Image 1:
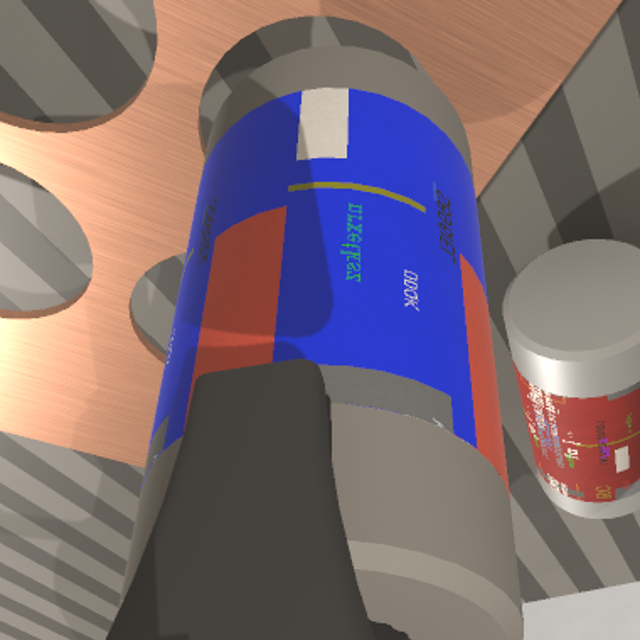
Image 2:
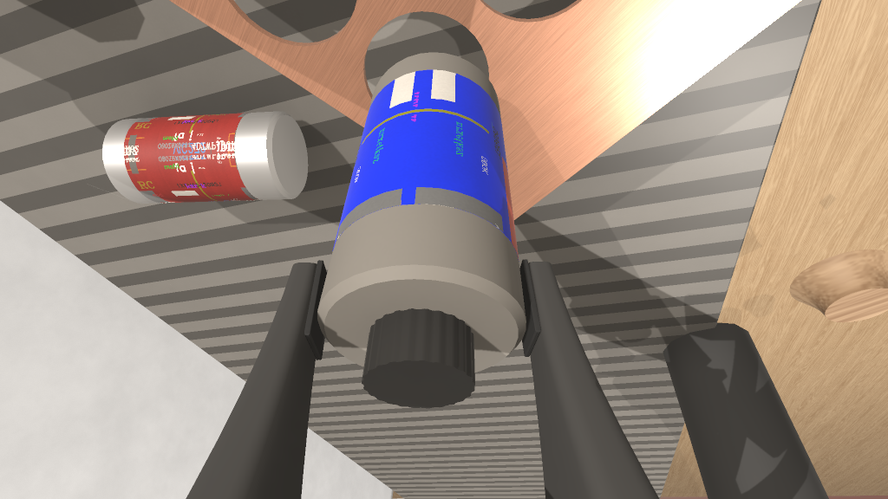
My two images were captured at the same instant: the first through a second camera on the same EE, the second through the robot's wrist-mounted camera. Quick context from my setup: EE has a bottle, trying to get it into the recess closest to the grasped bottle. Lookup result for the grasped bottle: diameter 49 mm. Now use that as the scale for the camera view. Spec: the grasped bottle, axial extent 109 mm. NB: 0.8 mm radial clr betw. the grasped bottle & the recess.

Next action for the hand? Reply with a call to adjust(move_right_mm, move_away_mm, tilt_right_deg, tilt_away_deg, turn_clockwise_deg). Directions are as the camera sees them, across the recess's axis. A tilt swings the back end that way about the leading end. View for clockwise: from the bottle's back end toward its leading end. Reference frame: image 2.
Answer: adjust(-5.7, -4.3, -2, 0, 0)
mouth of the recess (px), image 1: [322, 140]
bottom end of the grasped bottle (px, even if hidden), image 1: [339, 170]
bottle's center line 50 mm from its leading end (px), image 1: [331, 367]
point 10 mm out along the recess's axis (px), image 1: [320, 171]
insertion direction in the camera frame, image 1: [0.02, -0.84, 0.54]
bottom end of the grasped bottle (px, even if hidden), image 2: [435, 113]
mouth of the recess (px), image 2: [426, 79]
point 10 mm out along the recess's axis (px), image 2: [424, 91]
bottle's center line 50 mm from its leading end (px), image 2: [430, 201]
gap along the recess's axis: 0.0175 m
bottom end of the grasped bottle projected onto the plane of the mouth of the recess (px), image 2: [438, 91]
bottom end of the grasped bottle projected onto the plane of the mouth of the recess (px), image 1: [341, 114]
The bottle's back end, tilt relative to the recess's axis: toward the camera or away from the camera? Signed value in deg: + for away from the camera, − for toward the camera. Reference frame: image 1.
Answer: -2
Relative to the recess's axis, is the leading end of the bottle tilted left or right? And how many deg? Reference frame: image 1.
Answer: 0 degrees
